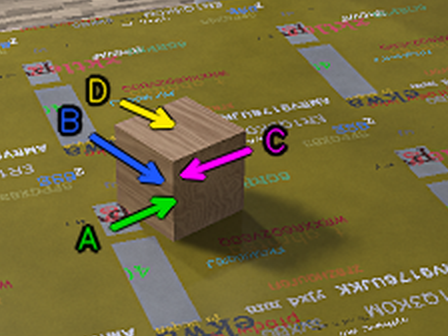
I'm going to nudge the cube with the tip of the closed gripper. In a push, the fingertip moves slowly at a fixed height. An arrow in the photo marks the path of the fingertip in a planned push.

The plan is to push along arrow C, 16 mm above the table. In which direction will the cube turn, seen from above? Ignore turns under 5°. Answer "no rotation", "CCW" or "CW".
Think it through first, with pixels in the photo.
The push goes from [248, 150] to [184, 174].
In the photo, it goes mostly left.
The center of mass is at [179, 167]. Projected to the push's height, it's at [179, 176].
The push's line passes through the center of mass.
Pushing left, through the center of mass, slides it with almost no turn.
Answer: no rotation
